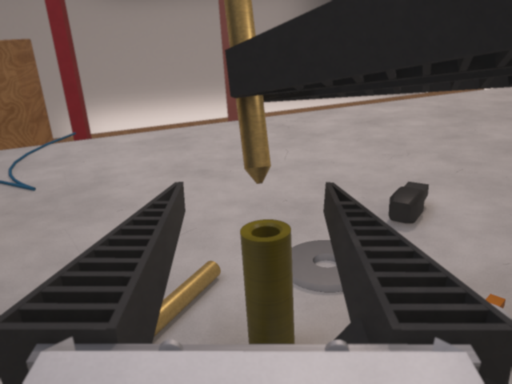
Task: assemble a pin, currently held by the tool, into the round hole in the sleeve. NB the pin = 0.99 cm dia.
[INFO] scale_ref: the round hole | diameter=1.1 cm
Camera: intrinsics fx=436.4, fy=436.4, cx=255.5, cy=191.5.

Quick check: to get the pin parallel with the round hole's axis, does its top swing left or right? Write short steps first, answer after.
Tip at (259, 183)
50 mm back along its center line: (243, 46)
If it were straight, that would be at (251, 39)
The difference has a component of 8.9 px left
At about 2.91 px/mm, that's 8.9 / 2.91 = 3.1 mm
Its top leans asin(3.1 / 50) = 4° that way, so its tip points right
So: right
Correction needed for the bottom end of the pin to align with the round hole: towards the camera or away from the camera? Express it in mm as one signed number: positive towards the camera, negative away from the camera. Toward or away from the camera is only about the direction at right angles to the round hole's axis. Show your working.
Tip at (259, 183), round hole at (265, 229)
Gap along the axis ≈ 18.5 mm
Pushed straight in, it lands at (262, 229)
Its miss has a component of 0.5 px away from the camera
Scale that way ≈ 1.15 px/mm
Offset = 0.5 / 1.15 = 0.4 mm
So: 0.4
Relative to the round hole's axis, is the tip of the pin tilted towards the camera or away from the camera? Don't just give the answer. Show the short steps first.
If it were straight, the pin would be seen about 70° from end-on
It's seen about 89° from end-on
Its top leans 89 - 70 = 19° away from the camera, so its tip points towards the camera
So: towards
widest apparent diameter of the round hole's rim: 29 px
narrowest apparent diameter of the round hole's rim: 13 px
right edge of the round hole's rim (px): (279, 229)
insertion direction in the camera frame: [0.06, 0.93, 0.35]
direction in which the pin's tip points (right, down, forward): [0.12, 0.99, 0.03]
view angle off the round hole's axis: 64 degrees
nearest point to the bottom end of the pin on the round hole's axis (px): (263, 184)
